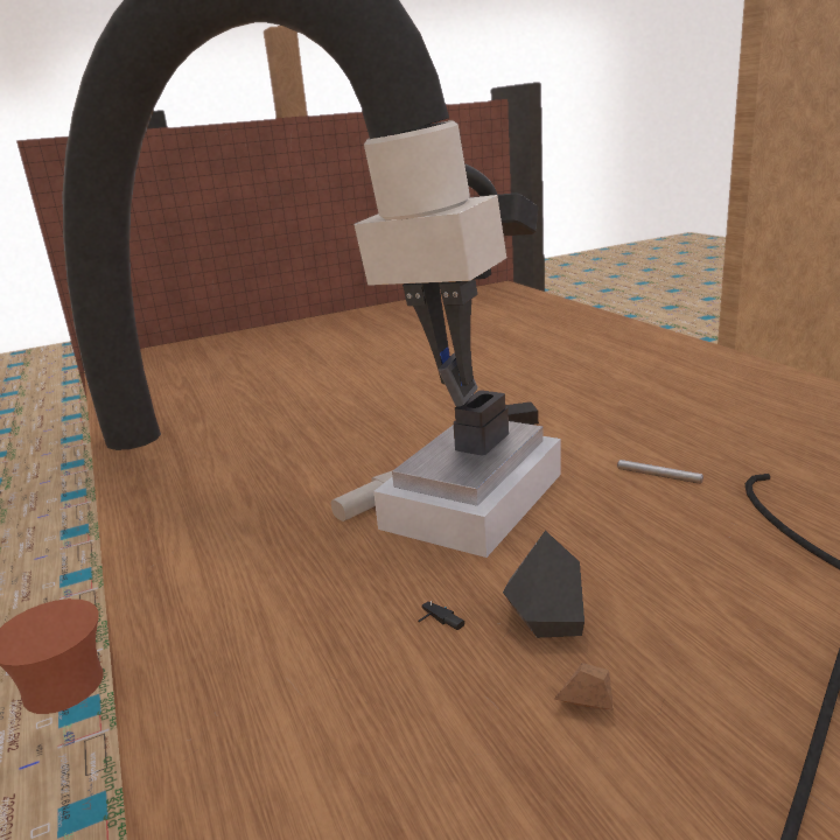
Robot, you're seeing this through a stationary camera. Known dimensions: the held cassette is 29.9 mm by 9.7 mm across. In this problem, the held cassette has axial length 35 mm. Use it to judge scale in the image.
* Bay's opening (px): (480, 400)
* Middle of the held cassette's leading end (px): (467, 397)
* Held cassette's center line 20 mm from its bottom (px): (457, 376)
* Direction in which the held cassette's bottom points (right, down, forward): [0.42, 0.83, 0.37]
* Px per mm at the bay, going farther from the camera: 0.4
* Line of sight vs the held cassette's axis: 68°
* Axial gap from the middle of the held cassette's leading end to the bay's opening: 4 mm
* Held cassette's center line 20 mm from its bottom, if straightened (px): (465, 374)
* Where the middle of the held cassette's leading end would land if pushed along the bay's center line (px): (467, 401)
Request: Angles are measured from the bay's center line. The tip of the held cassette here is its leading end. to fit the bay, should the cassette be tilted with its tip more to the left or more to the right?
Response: left
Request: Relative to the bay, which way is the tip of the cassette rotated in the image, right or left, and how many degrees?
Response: Right, 20 degrees
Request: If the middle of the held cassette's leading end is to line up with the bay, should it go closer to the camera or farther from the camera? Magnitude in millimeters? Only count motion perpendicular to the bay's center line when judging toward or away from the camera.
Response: Can't tell exactly from this view: probably between 7 mm closer and 4 mm farther. A closer look or another angle would help.
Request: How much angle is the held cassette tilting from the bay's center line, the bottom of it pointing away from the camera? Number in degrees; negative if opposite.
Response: 2
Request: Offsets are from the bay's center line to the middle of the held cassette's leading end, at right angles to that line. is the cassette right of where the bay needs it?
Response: no
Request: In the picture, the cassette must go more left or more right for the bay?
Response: More right
